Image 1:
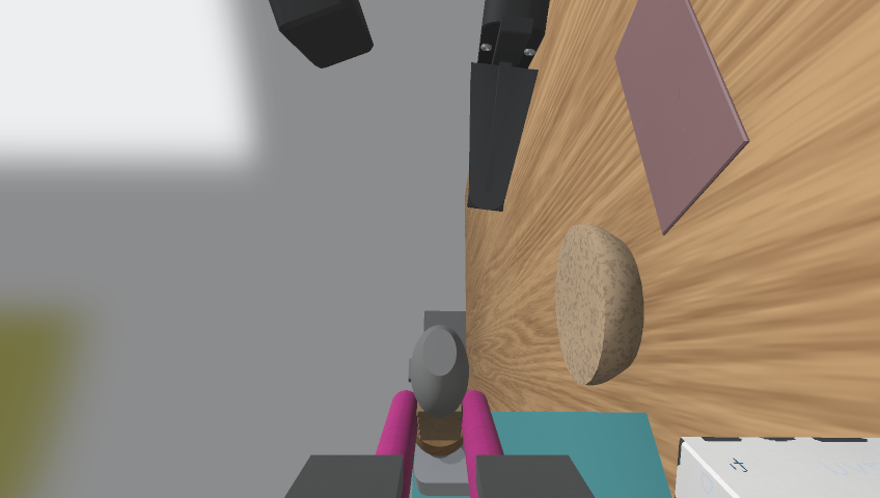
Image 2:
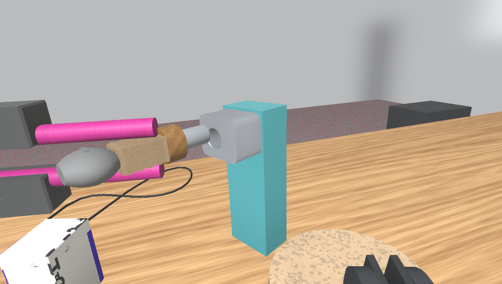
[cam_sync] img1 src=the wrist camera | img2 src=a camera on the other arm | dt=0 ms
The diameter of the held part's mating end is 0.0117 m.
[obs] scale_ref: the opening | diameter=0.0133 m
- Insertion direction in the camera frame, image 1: [0.00, 0.65, 0.76]
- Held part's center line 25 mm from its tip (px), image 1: [439, 419]
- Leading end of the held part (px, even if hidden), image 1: [439, 442]
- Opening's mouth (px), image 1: [451, 445]
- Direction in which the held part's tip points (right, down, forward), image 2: [0.69, -0.26, 0.68]
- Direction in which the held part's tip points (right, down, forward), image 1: [0.00, 0.65, 0.76]
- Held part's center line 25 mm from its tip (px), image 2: [167, 144]
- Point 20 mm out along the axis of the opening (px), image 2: [186, 147]
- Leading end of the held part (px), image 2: [204, 133]
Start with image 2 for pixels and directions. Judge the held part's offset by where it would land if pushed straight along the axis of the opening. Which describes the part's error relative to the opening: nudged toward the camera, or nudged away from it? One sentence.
It's nudged toward the camera.
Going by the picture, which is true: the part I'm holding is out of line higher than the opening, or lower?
higher
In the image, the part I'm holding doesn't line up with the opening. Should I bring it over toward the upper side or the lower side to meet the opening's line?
lower
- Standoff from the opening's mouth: 6 mm
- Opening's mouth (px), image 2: [214, 138]
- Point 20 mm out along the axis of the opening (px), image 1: [452, 428]
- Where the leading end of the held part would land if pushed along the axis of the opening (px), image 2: [212, 131]
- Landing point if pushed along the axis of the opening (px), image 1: [439, 447]
